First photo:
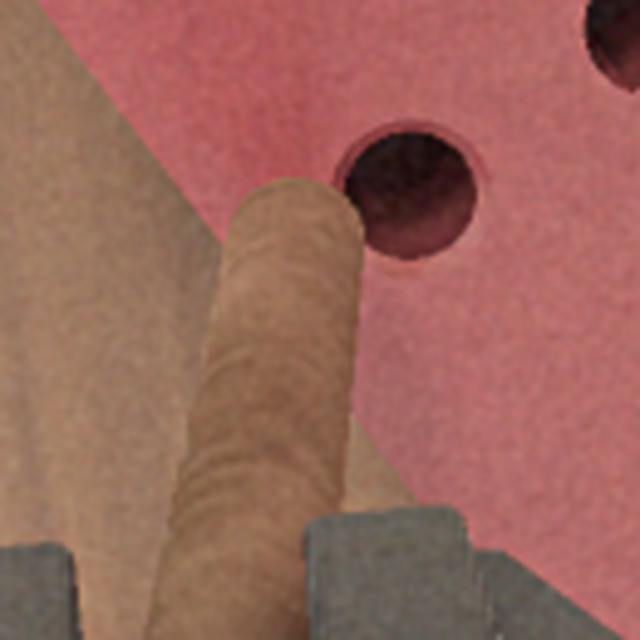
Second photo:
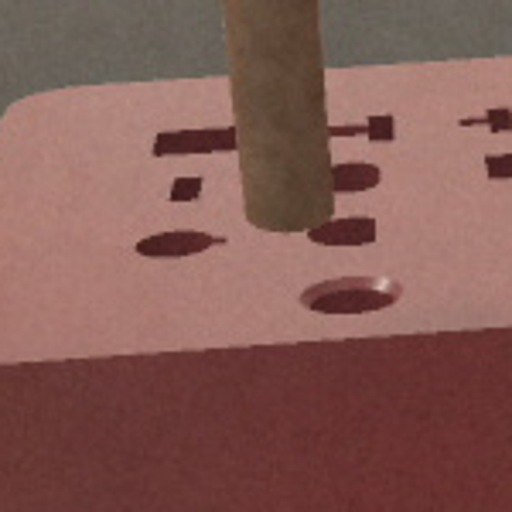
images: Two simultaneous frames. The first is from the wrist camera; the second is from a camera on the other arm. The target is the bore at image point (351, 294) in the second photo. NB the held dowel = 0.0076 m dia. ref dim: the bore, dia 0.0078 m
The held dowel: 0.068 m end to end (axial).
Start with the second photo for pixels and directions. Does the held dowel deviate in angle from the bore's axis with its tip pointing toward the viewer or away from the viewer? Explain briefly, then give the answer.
If it were straight, the held dowel would be seen about 73° from end-on
It's seen about 64° from end-on
Its rear end leans 73 - 64 = 9° toward the viewer, so its tip points away from the viewer
Final answer: away
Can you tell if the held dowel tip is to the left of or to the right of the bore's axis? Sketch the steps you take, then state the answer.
Tip at (290, 211), bore at (351, 294)
Gap along the axis ≈ 9.5 mm
Pushed straight in, it lands at (302, 321)
Its miss has a component of 51.2 px to the left
Scale that way ≈ 11.2 px/mm
Offset = 51.2 / 11.2 = 4.6 mm
Final answer: left
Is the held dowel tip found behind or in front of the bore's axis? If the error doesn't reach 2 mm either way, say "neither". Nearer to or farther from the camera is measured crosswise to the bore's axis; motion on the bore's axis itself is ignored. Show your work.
The second photo: tip at (290, 211), bore at (351, 294)
The first photo: tip at (296, 241), bore at (411, 199)
Let g be the gap along the axis, d the offset away from the second photo's camera, and s the offset to the right in the second photo
s ≈ -4.6 mm
In the second photo it looks 7.1 mm out along the axis: 0.94 g + 0.34 d = 7.1
In the first photo it looks -6.7 mm across the axis (right is positive): 0.94 d + 0.35 s = -6.7
Solving: g = 9.5 mm, d = -5.4 mm
Final answer: in front
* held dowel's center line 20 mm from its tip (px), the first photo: (274, 391)
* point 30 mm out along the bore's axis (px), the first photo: (463, 357)
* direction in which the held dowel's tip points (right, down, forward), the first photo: [0.12, -0.31, 0.94]
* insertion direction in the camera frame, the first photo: [0.03, -0.21, 0.98]
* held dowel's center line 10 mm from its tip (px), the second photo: (278, 93)
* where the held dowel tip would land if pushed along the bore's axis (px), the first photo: (288, 197)
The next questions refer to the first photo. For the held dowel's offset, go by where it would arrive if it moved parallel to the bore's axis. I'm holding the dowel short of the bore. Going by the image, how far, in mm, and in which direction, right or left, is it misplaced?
6.9 mm, left
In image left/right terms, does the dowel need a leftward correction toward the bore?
No
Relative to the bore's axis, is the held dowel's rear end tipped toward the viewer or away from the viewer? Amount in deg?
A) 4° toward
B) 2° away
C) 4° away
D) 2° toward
C
